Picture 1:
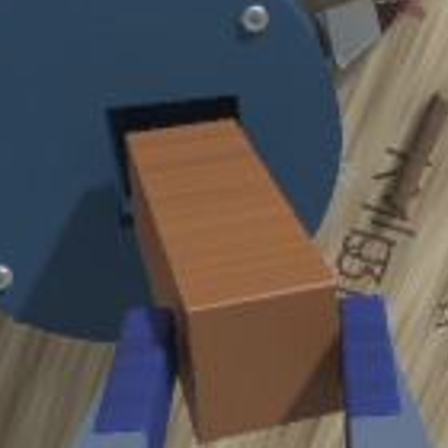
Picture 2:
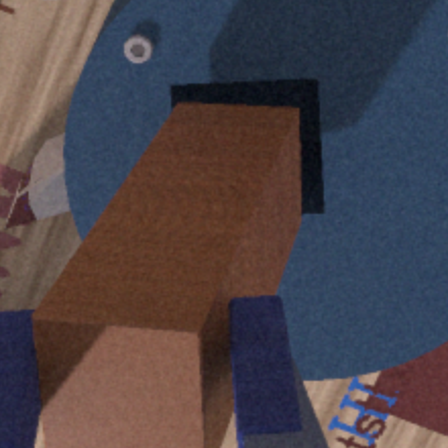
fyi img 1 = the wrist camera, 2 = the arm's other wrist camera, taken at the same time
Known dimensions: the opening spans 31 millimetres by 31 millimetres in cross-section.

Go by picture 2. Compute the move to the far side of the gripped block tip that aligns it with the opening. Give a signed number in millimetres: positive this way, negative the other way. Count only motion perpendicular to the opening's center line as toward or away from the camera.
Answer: 0.5
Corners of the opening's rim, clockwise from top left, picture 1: (104,108), (237,94), (249,213), (121,228)
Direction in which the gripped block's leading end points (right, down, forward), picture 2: [0.21, -0.30, 0.93]
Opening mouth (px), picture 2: (248,150)
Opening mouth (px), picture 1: (178,162)
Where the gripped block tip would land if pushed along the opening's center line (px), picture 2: (242,147)
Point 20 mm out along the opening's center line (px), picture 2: (245,191)
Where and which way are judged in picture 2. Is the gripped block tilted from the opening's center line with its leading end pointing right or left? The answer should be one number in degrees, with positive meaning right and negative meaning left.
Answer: 10
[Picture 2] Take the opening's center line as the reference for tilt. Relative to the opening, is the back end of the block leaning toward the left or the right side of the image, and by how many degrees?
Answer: Toward the left side, 10 degrees
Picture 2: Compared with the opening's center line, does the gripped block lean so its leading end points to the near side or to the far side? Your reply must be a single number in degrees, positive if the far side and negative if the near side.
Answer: -1
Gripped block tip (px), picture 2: (240,160)
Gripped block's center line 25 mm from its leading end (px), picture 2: (212,216)
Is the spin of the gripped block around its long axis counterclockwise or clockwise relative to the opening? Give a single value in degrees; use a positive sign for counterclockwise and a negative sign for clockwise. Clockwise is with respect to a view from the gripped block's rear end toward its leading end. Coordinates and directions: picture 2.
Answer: -1
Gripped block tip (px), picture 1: (184,175)
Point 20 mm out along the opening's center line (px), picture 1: (177,196)
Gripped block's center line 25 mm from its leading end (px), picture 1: (203,219)
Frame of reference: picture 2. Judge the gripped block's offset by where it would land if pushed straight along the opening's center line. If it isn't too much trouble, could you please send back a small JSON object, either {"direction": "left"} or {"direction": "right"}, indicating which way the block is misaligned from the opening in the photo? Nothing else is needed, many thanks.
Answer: {"direction": "left"}
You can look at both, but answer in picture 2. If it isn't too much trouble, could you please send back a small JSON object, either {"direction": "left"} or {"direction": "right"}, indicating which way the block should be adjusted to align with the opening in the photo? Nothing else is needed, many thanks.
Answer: {"direction": "right"}
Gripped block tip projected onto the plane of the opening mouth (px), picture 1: (184,164)
